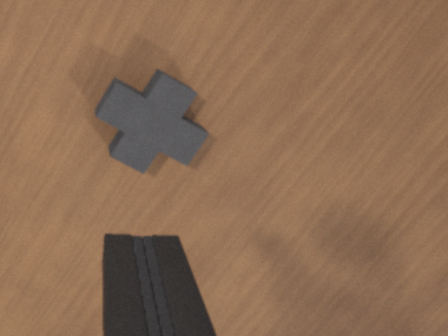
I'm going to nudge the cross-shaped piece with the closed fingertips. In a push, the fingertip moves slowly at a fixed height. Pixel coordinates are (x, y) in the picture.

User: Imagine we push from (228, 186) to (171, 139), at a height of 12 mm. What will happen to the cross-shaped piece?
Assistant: It slides along with almost no turn.
